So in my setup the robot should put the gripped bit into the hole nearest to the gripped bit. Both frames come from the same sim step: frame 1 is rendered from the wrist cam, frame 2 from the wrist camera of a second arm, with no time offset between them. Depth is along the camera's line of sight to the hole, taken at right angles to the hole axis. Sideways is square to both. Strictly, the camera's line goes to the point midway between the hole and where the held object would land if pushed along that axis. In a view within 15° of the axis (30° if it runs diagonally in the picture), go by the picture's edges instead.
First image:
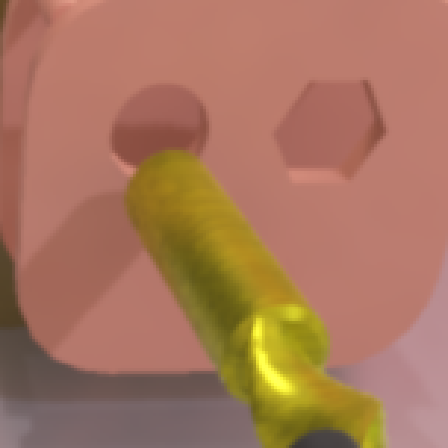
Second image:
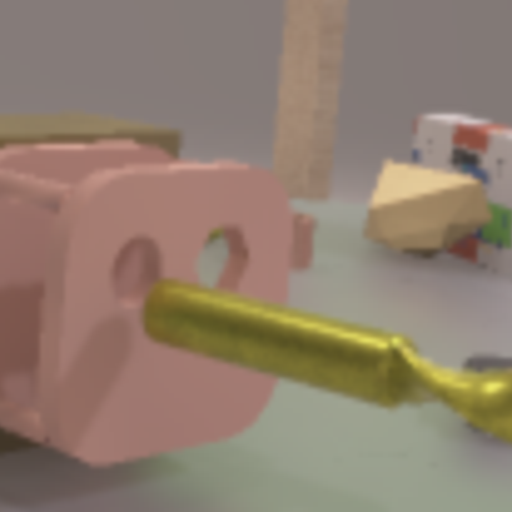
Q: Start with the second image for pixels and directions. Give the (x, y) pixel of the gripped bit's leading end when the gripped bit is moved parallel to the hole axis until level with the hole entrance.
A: [136, 302]

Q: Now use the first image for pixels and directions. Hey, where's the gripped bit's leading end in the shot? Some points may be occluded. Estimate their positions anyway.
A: [166, 192]

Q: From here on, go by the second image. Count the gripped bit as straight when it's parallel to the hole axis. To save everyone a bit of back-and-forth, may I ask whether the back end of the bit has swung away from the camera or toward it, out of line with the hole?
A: Away

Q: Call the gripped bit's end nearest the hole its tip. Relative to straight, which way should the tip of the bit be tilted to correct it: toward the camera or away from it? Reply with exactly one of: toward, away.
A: away

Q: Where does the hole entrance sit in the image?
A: [137, 271]

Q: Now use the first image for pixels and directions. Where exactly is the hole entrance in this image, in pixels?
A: [159, 134]

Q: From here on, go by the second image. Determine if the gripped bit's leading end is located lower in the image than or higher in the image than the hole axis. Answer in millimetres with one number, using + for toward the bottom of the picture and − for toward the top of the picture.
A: 5

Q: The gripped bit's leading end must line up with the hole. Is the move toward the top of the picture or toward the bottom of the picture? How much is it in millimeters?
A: up, 5 mm

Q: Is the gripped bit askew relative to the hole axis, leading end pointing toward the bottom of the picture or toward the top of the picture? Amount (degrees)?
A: down, 1°

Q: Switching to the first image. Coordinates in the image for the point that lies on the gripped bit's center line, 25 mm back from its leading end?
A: [215, 266]

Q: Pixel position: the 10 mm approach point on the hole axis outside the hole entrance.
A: [174, 160]

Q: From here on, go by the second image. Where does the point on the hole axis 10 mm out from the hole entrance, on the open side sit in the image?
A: [178, 282]

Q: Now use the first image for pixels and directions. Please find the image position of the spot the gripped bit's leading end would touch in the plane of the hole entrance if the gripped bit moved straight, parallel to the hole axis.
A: [158, 176]

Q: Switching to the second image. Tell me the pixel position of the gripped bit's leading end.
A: [159, 309]

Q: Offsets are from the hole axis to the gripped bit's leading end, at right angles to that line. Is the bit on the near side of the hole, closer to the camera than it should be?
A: No

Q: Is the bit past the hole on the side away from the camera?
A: Yes

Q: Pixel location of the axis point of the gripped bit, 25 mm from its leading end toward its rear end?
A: [272, 339]

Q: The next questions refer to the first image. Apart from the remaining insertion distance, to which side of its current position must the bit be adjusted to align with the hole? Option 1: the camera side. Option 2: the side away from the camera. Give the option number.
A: 1
